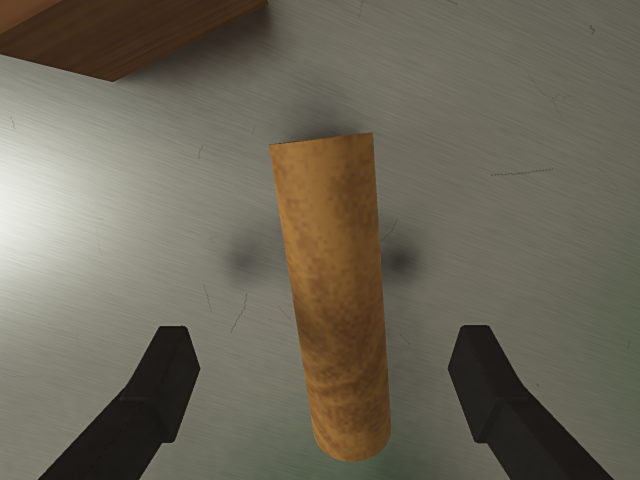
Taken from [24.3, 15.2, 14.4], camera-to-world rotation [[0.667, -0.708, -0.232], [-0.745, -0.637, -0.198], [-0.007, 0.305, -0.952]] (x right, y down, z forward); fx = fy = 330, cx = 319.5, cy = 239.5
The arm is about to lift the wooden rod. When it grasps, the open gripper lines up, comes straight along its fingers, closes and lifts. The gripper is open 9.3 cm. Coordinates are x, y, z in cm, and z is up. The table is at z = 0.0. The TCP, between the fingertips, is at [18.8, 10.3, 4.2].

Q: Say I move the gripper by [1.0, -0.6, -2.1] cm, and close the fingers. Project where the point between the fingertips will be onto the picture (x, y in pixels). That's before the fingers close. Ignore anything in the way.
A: [351, 310]

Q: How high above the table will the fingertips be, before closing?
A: 2.1 cm

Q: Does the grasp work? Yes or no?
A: Yes

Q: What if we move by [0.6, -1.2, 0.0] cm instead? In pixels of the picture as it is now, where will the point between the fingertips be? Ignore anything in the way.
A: [358, 357]

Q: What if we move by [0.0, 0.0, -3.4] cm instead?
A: [323, 302]
